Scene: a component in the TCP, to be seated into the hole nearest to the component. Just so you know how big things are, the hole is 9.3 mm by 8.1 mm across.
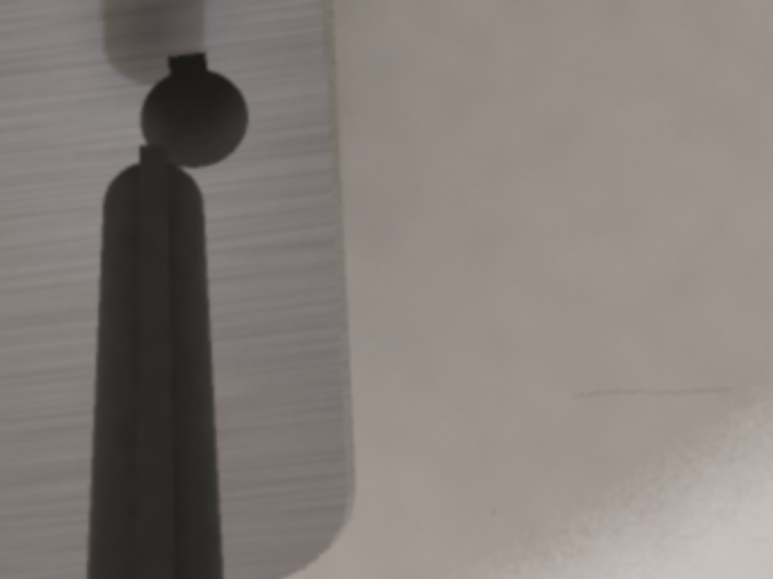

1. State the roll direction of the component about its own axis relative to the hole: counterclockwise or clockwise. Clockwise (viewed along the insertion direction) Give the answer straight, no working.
clockwise
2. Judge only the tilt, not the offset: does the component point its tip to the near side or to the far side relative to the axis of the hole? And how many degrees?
6° to the far side
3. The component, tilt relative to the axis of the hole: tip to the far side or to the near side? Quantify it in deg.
6° to the far side
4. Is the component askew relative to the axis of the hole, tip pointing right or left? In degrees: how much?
1° right
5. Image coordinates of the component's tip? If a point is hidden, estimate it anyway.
(153, 208)
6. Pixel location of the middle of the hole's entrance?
(194, 119)
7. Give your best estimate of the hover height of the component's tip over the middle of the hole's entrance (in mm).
11.5
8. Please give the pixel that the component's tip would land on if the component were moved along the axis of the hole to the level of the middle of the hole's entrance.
(150, 122)
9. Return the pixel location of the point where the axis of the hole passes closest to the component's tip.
(200, 205)
